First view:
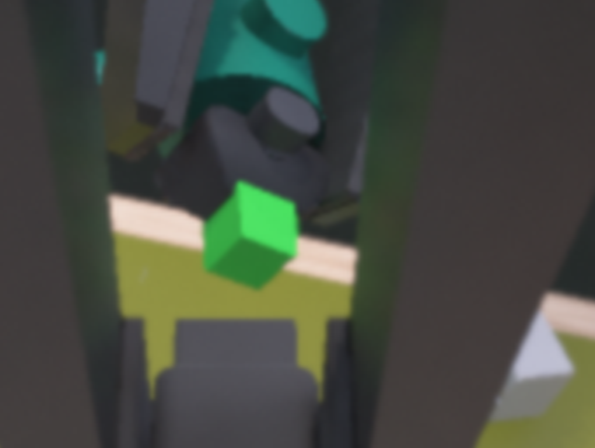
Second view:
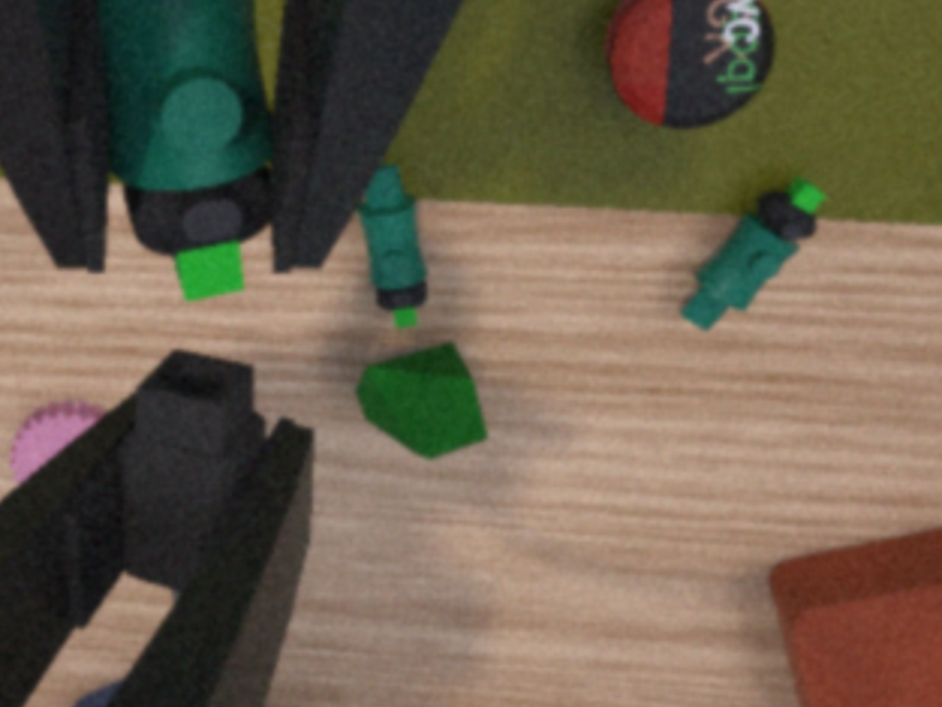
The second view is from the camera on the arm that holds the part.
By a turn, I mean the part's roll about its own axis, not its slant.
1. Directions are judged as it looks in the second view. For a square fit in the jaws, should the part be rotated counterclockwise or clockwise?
clockwise
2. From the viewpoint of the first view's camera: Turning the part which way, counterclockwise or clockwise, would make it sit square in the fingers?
counterclockwise
